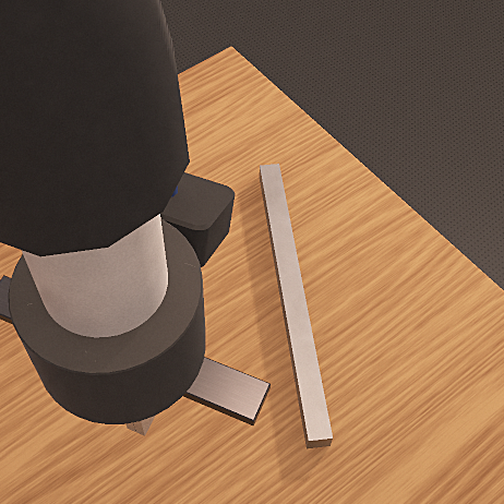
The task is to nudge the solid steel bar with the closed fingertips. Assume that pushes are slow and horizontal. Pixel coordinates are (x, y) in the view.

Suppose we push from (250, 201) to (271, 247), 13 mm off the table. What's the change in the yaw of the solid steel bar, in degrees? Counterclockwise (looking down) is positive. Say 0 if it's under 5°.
0
